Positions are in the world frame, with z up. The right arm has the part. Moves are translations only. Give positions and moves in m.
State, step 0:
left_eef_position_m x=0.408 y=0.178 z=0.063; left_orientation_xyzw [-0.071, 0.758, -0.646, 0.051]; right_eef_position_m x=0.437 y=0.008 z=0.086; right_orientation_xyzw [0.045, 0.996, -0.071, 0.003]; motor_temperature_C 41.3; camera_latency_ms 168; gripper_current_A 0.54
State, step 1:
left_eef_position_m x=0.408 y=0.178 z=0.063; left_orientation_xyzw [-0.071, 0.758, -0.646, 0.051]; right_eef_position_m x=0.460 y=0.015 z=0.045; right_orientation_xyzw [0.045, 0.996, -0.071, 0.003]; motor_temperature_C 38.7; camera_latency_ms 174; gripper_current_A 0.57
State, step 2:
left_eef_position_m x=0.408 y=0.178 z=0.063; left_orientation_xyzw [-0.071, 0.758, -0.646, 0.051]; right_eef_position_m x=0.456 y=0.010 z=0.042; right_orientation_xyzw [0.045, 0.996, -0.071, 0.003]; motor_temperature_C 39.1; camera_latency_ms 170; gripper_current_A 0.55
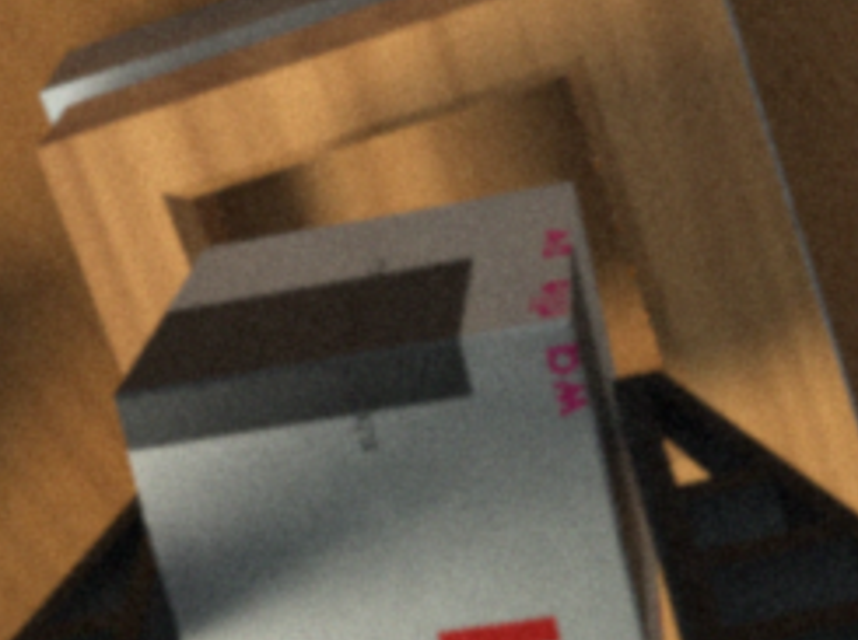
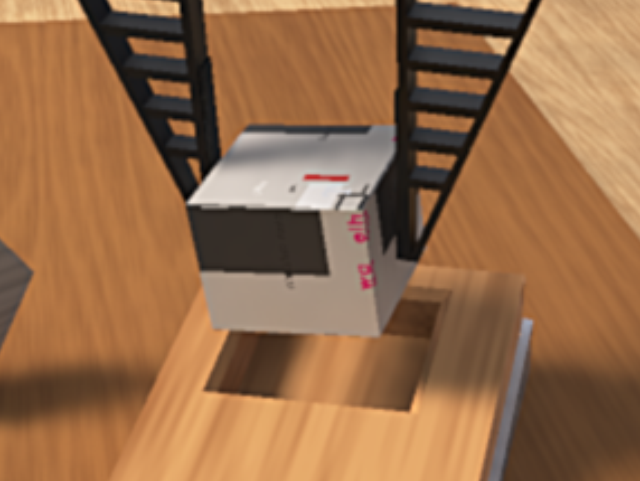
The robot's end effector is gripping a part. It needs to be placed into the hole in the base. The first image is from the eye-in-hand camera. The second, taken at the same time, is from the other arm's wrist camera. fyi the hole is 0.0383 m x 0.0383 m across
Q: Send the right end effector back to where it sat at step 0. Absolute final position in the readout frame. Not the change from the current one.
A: x=0.437 y=0.008 z=0.086
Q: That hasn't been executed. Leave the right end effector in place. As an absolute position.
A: x=0.456 y=0.010 z=0.042
